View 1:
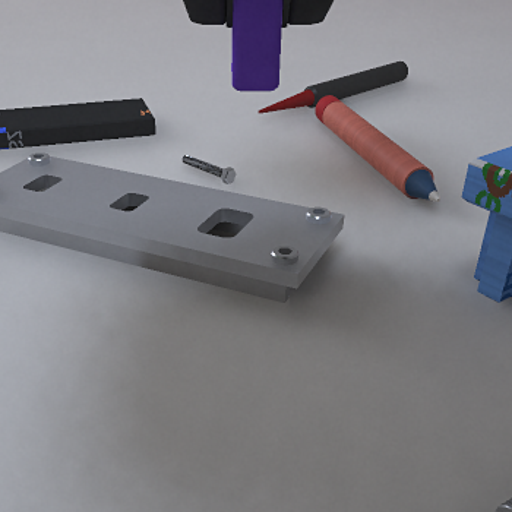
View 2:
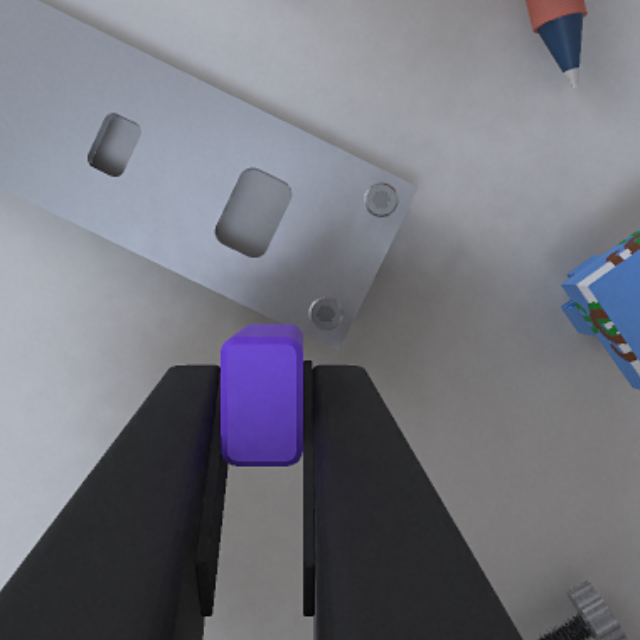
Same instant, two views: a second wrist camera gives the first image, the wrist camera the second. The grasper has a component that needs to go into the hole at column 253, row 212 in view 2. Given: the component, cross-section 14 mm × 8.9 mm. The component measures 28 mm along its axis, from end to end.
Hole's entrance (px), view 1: [226, 222]
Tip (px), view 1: [254, 81]
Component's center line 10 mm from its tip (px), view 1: [255, 26]
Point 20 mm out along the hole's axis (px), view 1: [226, 148]
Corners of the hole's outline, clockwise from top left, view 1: [193, 231], [220, 206], [257, 214], [231, 239]
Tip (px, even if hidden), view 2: [271, 373]
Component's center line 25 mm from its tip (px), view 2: [263, 398]
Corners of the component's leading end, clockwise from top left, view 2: [245, 329], [297, 329], [297, 417], [245, 417]
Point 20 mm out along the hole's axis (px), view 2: [246, 202]
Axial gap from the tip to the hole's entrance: 43.1 mm
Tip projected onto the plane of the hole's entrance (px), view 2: [280, 349]
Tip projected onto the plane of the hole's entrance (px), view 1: [248, 273]
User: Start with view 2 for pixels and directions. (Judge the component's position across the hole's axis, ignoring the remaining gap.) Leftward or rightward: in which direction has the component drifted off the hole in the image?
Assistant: Rightward
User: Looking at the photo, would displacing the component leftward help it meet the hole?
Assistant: Yes
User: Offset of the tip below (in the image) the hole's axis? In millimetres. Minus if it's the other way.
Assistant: 26.3
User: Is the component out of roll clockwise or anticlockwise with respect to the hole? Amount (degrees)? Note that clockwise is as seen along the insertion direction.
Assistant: Anticlockwise, 25.9 deg
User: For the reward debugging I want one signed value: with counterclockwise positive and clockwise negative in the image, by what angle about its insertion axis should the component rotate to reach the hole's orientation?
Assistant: -25.9°
